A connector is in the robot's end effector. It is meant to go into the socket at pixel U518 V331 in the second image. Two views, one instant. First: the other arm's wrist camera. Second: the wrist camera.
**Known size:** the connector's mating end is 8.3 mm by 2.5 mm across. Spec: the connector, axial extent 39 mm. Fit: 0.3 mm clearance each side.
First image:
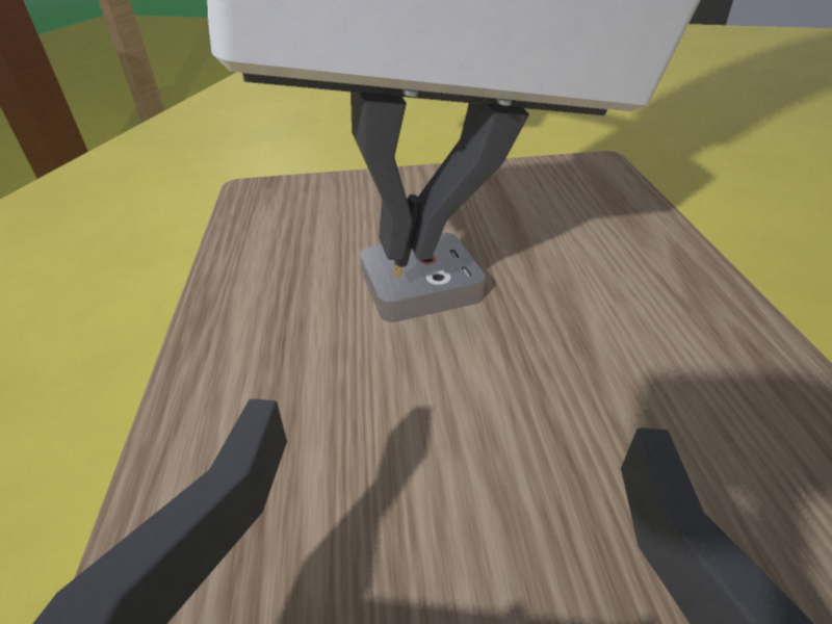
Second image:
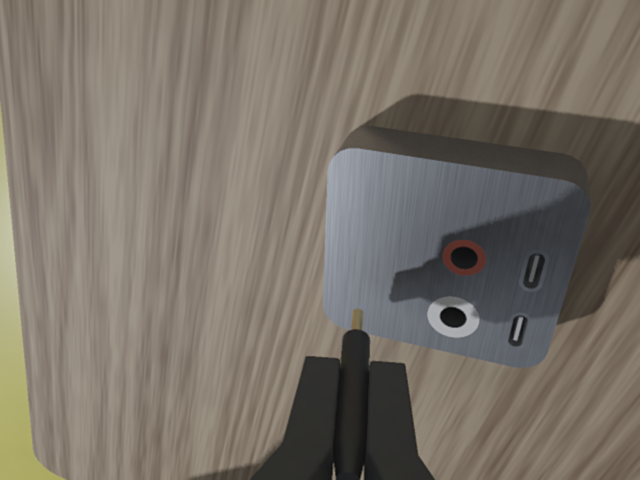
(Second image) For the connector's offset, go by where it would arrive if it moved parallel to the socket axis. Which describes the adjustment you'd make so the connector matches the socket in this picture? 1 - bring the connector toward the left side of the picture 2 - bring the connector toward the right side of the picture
2
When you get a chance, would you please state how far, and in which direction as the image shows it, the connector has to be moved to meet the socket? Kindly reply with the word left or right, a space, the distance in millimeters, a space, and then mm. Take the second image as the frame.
right 34.3 mm
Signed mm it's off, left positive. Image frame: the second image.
34.3 mm
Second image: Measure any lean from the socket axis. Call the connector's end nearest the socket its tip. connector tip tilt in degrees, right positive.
-12.6
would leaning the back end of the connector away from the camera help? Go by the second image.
no
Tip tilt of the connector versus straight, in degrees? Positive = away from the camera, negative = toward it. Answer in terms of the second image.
-6.1°
